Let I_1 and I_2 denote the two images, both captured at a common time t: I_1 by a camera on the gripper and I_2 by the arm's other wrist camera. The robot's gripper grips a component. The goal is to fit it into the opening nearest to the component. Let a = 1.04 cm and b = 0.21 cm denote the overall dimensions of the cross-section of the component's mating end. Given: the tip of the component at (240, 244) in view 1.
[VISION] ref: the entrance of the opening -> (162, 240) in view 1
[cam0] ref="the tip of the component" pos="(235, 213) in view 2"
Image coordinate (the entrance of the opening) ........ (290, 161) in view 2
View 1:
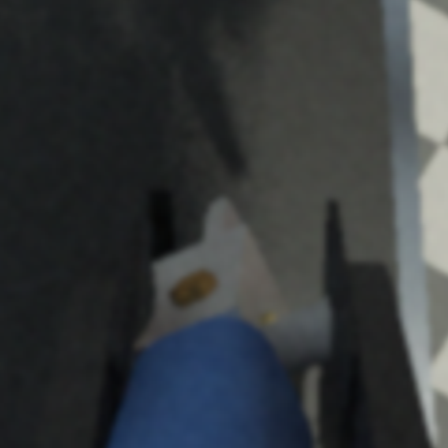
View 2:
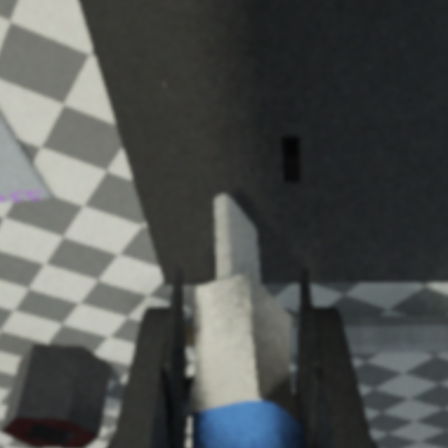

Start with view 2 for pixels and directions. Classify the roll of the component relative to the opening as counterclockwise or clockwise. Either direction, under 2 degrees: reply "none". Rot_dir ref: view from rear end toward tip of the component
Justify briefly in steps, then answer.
Across its tip, its midline runs from (229, 215) to (242, 211)
Matched to the opening, that would run from (229, 214) to (242, 213)
So it's rolled about 22° counterclockwise
Final answer: Counterclockwise
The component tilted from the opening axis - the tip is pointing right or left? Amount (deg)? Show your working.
Tip at (235, 213)
30 mm back along its center line: (248, 424)
If it were straight, that would be at (227, 425)
The difference has a component of 21.0 px right
At about 8.7 px/mm, that's 21.0 / 8.7 = 2.4 mm
Its rear end leans asin(2.4 / 30) = 5° that way, so its tip points left
Final answer: Left, 5 degrees
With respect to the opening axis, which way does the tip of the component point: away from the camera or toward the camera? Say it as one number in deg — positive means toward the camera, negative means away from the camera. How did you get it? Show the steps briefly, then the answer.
If it were straight, the component would be seen about 54° from end-on
It's seen about 53° from end-on
Its rear end leans 54 - 53 = 1° toward the camera, so its tip points away from the camera
Final answer: -1
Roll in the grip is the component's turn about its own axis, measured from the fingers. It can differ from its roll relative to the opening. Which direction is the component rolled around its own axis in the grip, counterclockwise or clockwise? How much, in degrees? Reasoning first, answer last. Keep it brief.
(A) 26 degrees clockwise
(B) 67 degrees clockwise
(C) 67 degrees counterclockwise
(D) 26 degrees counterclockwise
Across its tip, its midline runs from (229, 215) to (242, 211)
Square in the fingers, that would run from (229, 214) to (242, 213)
So it's rolled about 26° counterclockwise
Final answer: D
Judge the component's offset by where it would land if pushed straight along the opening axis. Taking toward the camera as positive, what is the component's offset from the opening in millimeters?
-2.5 mm
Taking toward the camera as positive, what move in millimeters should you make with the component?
2.5 mm
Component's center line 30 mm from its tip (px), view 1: (223, 409)
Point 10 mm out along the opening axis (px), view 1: (159, 279)
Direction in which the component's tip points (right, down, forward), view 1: [0.07, -0.14, 0.99]
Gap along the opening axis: 8.0 mm
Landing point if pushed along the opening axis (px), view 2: (237, 171)
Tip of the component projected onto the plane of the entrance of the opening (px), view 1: (237, 215)
